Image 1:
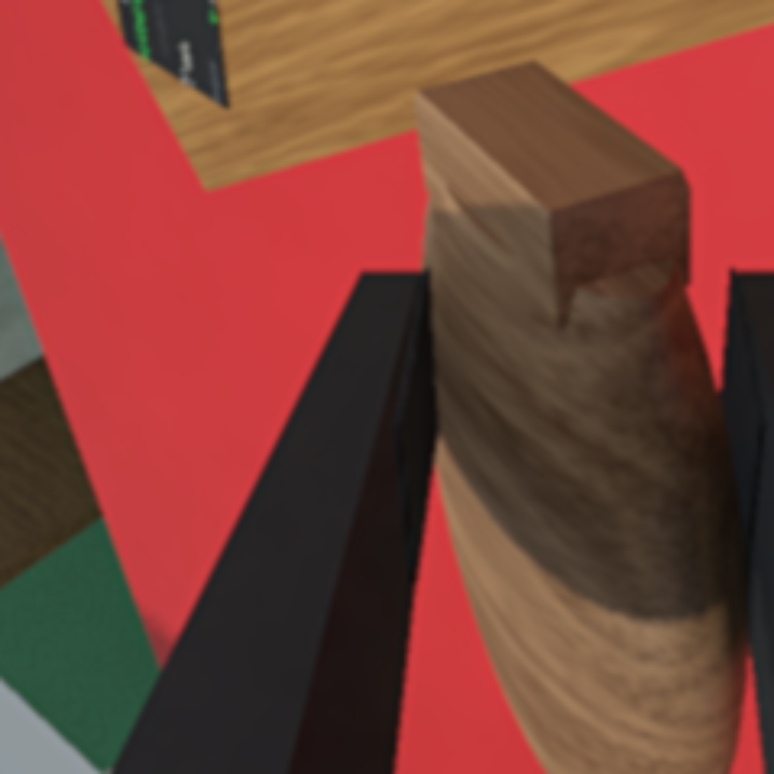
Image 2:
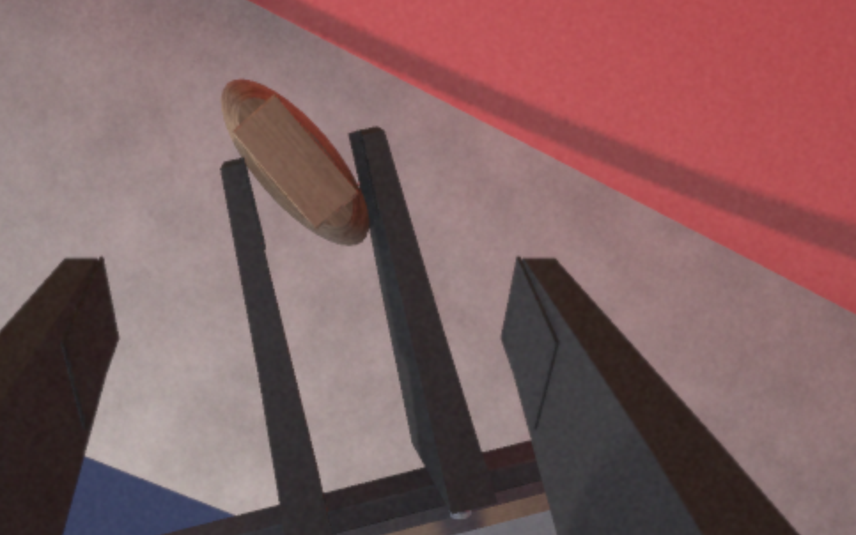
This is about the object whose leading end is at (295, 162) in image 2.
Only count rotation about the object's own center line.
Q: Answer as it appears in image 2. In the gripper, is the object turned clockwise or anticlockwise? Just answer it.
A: anticlockwise

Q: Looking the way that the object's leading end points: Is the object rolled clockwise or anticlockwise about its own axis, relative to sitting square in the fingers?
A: clockwise

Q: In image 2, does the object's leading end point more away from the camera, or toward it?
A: toward
